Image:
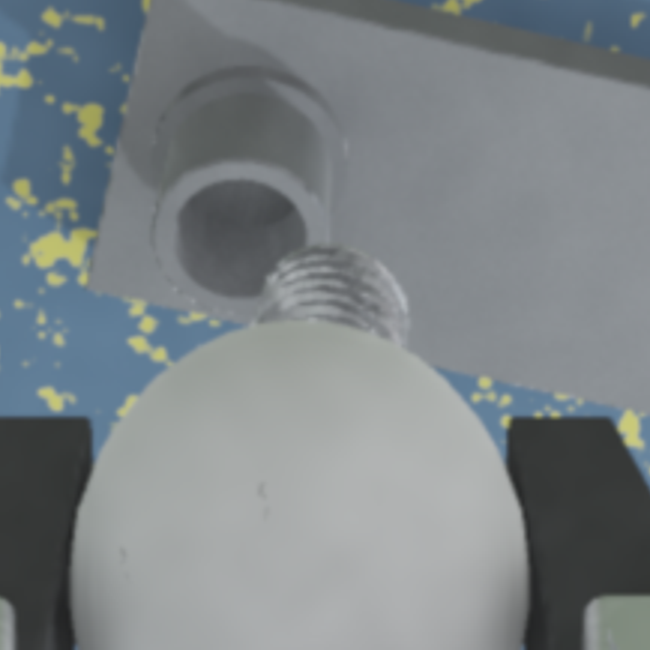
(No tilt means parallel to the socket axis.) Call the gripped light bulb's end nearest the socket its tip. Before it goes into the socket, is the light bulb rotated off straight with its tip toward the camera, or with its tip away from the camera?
It's rotated with its tip away from the camera.
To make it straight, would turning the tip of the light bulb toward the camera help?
Yes
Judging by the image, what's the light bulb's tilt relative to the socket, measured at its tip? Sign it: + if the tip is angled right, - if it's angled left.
4°
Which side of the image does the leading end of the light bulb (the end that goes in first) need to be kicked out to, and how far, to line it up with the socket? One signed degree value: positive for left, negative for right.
4°
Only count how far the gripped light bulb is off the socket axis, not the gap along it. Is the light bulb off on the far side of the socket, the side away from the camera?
No
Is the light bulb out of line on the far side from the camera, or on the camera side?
On the camera side, 8 mm.
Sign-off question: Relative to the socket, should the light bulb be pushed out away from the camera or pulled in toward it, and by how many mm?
Out away from the camera, 8 mm
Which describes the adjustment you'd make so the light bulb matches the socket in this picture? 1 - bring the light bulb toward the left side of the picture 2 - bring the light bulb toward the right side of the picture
1
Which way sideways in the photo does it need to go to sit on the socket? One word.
left
